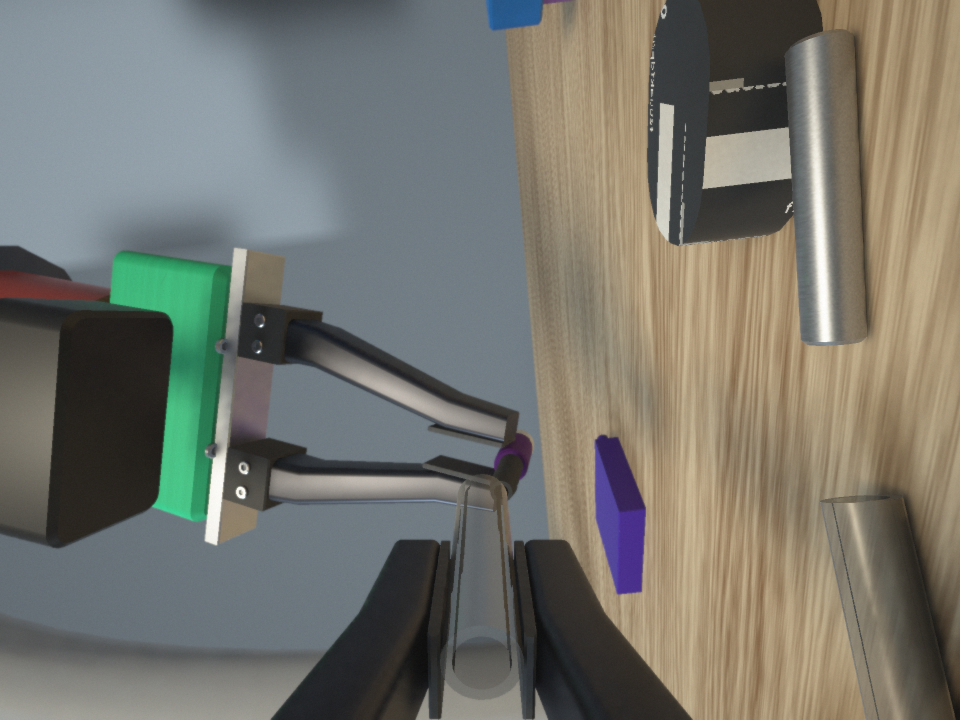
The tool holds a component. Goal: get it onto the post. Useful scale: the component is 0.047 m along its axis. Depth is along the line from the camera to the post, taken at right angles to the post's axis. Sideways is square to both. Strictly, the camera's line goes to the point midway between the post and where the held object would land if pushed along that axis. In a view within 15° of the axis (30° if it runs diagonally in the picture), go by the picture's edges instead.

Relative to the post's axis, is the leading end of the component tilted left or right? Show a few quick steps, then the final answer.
Leading end at (482, 497)
30 mm back along its center line: (482, 582)
If it were straight, that would be at (452, 561)
The difference has a component of 35.2 px right
At about 6.91 px/mm, that's 35.2 / 6.91 = 5.1 mm
Its back end leans asin(5.1 / 30) = 10° that way, so its leading end points left
Answer: left
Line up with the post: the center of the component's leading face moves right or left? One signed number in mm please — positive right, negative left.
3.3
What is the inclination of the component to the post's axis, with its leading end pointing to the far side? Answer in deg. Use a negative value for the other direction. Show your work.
Leading end at (482, 497)
30 mm back along its center line: (482, 582)
If it were straight, that would be at (452, 561)
The difference has a component of 8.1 px to the far side
At about 6.49 px/mm, that's 8.1 / 6.49 = 1.2 mm
Its back end leans asin(1.2 / 30) = 2° that way, so its leading end points to the near side
Answer: -2
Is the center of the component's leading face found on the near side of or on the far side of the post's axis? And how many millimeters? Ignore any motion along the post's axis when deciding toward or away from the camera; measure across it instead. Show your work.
Leading end at (482, 497), post at (501, 491)
Gap along the axis ≈ 19.3 mm
Pushed straight on, it lands at (494, 470)
Its miss has a component of 16.7 px to the near side
Scale that way ≈ 4.2 px/mm
Offset = 16.7 / 4.2 = 4.0 mm
Answer: 4.0 mm to the near side
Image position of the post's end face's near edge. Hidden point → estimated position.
(505, 481)
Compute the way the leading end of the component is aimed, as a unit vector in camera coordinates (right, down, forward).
[0.00, -0.19, 0.98]
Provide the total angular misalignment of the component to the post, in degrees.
10
